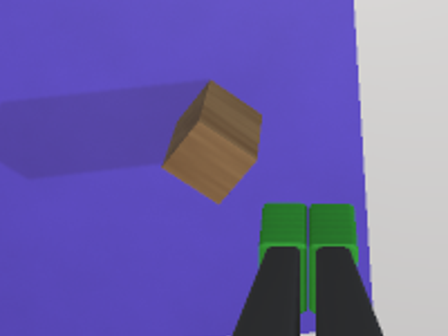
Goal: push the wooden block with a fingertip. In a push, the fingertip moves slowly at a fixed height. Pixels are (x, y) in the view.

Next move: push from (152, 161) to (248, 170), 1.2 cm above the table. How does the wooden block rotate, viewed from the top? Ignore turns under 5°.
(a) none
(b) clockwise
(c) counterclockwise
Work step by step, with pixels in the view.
In the view, it goes mostly right.
The center of mass is at (214, 139). Projected to the push's height, it's at (215, 134).
The push's line passes below the center of mass.
Pushing right, below the center of mass, turns it counterclockwise.
Answer: c
